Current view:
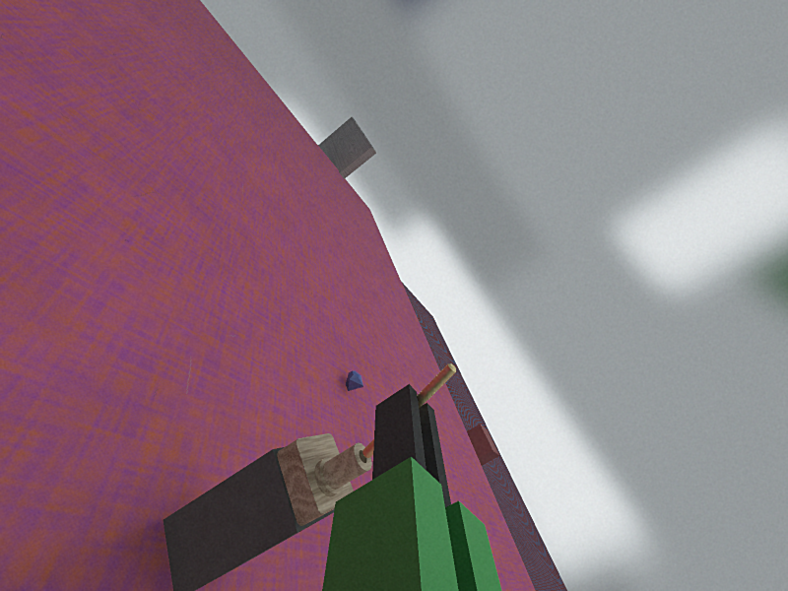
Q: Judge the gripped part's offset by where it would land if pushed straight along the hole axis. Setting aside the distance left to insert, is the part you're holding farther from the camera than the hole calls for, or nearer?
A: Nearer
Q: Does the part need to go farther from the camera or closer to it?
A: Farther from the camera, by 4 mm.
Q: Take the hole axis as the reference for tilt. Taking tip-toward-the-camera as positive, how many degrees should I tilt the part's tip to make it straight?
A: 8 degrees
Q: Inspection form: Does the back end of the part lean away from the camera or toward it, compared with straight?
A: The back end leans 8° toward the camera.
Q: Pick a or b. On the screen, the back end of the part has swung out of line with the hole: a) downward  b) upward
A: b
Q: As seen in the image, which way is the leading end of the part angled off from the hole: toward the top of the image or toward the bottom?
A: bottom
